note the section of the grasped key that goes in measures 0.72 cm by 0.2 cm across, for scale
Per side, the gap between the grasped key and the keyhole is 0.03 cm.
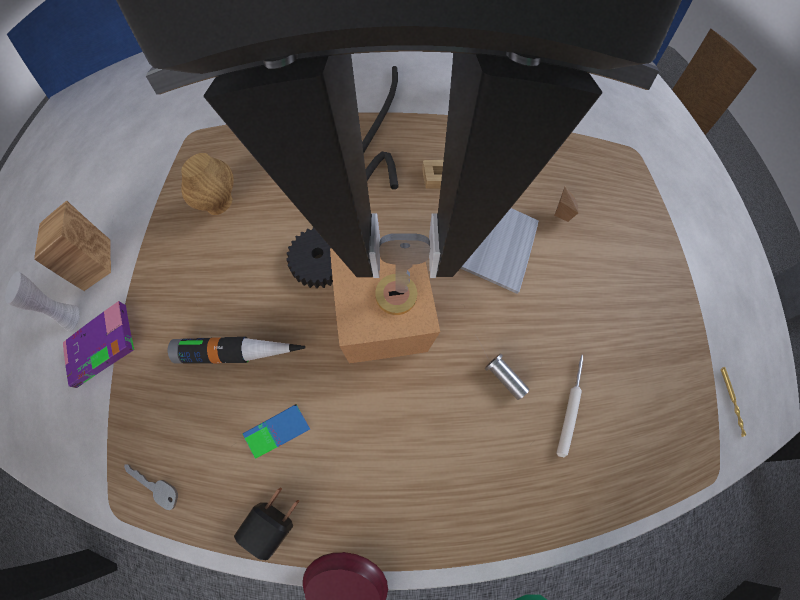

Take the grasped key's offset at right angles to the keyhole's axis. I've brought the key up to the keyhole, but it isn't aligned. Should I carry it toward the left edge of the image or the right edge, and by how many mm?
The left edge, 2.9 mm
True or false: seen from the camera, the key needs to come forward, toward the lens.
True
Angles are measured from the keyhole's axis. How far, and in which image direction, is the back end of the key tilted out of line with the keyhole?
2° to the left
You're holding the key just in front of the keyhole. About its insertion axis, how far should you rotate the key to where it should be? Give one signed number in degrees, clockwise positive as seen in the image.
-10°
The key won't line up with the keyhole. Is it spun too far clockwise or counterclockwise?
It's spun 10° too far clockwise.
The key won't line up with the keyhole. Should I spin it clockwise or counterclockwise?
Spin it 10° counterclockwise.
